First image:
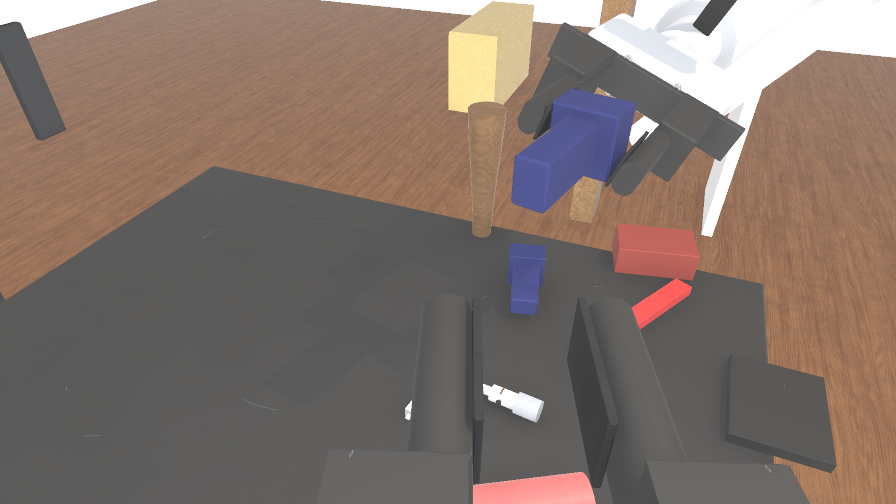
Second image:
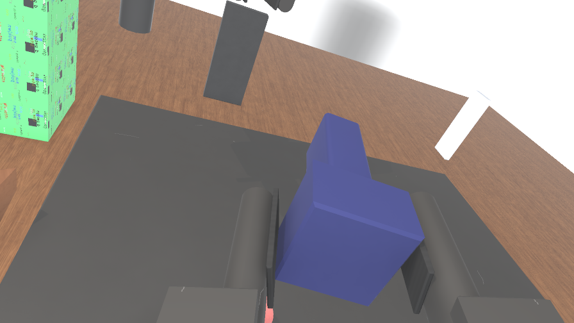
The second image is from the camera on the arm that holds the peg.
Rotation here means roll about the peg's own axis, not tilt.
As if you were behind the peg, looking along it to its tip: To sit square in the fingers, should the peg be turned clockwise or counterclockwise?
counterclockwise
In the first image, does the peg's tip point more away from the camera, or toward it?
toward
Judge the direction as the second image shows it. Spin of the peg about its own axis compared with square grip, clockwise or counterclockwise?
clockwise
